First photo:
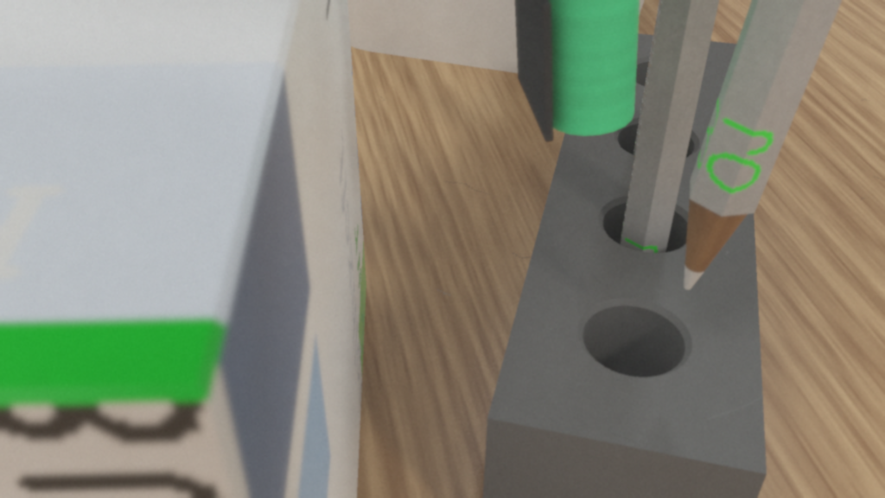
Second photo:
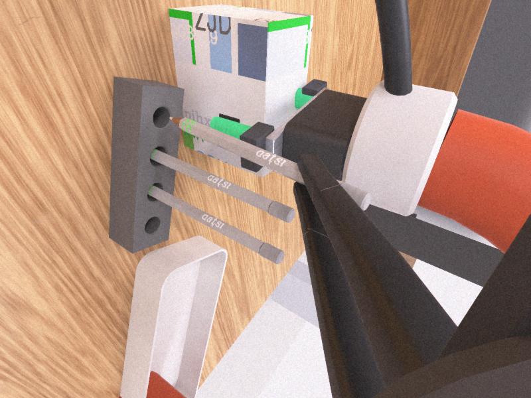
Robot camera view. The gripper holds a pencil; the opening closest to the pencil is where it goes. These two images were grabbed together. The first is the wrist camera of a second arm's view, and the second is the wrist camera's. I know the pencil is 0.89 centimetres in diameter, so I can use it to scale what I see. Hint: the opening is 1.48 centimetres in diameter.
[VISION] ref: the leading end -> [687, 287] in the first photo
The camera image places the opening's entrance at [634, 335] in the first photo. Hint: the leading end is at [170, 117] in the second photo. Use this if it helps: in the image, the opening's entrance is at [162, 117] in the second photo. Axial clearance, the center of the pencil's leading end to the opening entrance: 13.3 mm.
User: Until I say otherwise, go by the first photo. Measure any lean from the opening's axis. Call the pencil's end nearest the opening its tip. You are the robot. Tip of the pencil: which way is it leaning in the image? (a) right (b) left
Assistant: b

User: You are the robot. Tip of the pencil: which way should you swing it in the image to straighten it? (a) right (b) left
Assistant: a

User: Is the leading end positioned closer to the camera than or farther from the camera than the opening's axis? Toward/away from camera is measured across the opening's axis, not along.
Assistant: closer

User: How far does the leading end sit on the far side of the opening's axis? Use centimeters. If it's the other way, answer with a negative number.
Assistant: -0.28

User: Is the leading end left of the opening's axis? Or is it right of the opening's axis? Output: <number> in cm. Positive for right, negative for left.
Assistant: +0.55

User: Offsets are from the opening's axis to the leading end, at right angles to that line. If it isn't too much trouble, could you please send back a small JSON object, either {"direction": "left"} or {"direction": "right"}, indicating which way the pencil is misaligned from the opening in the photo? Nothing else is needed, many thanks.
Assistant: {"direction": "right"}
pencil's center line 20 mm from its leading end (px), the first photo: [734, 161]
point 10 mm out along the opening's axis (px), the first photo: [644, 284]
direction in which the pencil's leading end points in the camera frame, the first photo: [-0.09, 0.77, 0.63]
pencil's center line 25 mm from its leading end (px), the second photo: [194, 128]
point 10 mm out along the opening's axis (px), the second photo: [172, 121]
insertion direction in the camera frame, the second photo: [-0.81, -0.36, 0.46]
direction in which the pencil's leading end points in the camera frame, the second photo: [-0.76, -0.39, 0.53]
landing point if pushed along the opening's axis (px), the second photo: [156, 113]
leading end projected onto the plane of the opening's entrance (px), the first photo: [670, 358]

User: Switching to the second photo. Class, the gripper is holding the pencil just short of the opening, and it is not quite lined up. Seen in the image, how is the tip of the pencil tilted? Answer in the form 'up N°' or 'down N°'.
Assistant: up 2°

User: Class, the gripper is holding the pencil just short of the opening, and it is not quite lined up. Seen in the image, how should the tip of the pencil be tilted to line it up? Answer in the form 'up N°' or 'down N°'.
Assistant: down 2°
